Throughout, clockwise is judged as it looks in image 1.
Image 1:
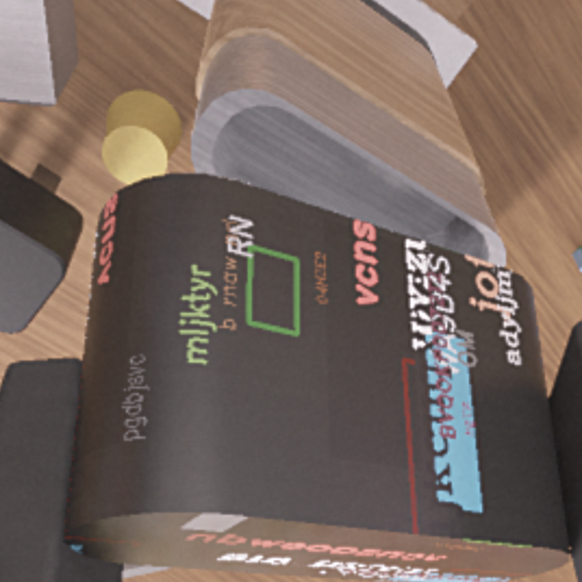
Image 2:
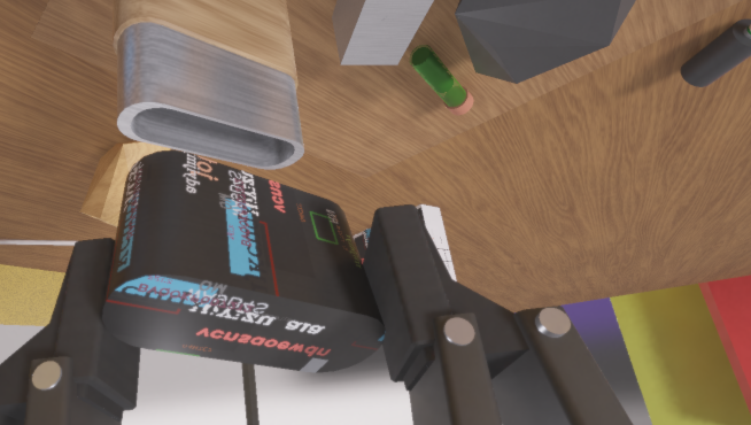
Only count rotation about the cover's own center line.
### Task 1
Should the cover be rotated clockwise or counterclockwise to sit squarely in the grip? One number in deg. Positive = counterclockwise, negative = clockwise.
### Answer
31
